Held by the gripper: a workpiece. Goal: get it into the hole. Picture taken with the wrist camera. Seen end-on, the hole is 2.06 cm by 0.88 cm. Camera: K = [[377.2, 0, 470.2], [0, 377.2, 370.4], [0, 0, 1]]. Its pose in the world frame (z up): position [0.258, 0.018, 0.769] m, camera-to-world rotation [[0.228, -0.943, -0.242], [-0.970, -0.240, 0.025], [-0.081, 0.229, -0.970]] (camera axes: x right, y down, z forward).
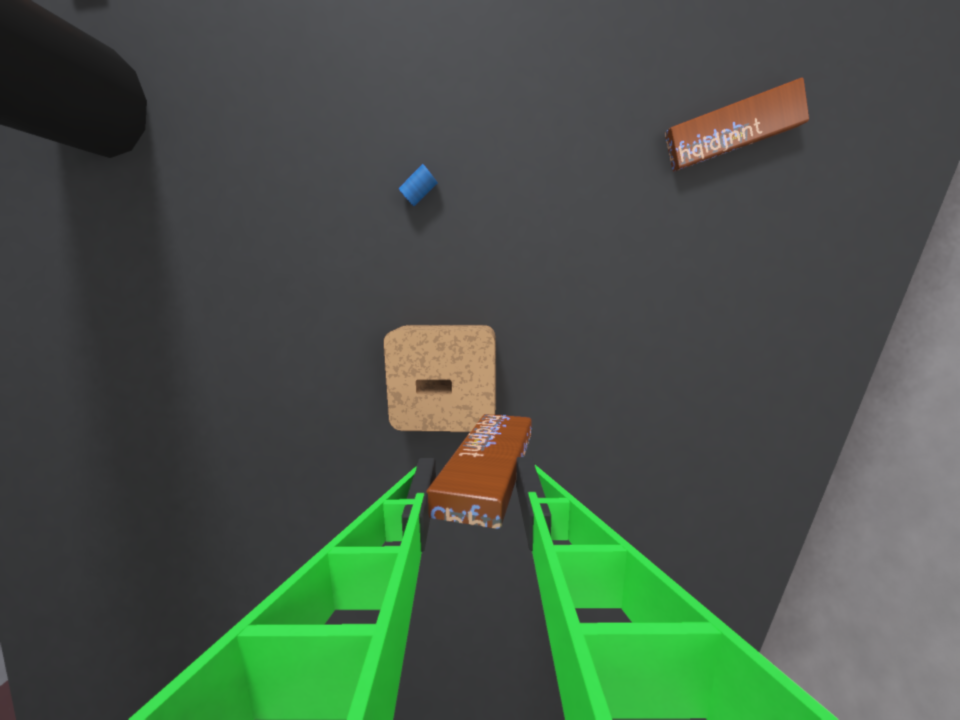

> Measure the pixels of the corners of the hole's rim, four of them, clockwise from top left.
(415, 379), (451, 379), (452, 394), (416, 394)

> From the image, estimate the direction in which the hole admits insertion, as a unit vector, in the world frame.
[0.00, 0.00, -1.00]

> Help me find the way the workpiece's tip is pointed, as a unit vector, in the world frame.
[0.04, -0.19, -0.98]

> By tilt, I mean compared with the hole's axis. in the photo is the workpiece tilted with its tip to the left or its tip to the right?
right

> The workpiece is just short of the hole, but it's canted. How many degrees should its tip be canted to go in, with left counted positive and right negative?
+11°

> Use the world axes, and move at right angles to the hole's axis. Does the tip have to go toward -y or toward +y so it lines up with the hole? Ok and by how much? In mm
39 mm +y

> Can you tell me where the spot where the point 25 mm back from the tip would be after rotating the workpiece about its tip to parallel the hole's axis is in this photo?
(507, 452)

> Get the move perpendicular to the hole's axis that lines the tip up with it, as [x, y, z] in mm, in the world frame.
[-10.3, 38.6, 0.0]

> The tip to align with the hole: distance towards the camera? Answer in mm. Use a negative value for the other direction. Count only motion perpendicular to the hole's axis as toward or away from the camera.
-13

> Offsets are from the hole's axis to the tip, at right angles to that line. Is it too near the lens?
Yes

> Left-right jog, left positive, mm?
38 mm

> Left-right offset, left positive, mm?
-38 mm

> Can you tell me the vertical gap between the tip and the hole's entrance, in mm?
58

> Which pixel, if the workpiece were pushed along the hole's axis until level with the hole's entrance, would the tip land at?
(505, 386)

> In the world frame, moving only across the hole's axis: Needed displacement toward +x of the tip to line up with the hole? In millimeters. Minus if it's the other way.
-10

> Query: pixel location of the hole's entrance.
(433, 387)

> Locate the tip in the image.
(506, 425)

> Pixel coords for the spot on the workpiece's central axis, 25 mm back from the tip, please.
(493, 450)
